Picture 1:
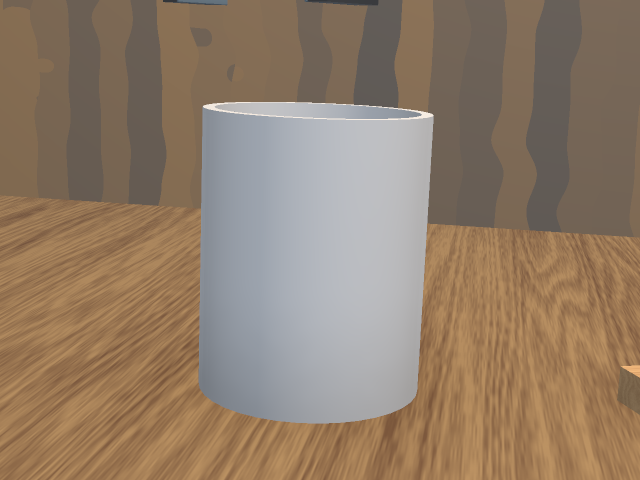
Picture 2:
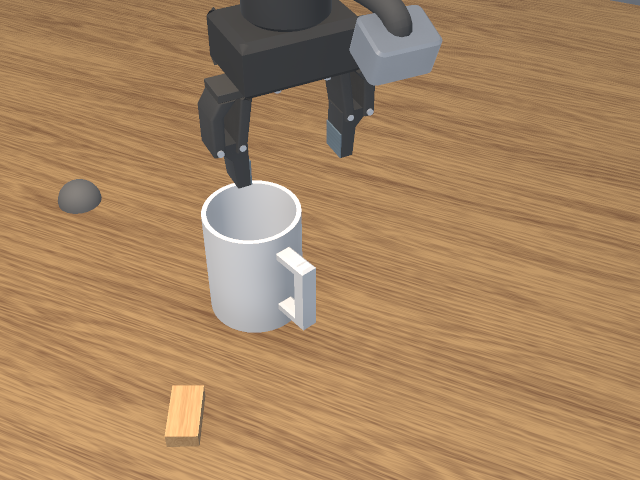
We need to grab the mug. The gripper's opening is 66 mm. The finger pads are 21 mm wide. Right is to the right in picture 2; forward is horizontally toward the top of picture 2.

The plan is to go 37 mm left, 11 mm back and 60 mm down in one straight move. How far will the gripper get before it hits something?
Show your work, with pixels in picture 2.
Path of the gripper's tip: [290, 163] to [240, 239]
Height above the table: 119 mm to 59 mm
After 39 mm, a finger hits the mug at [206, 212].
Answer: About 39 mm
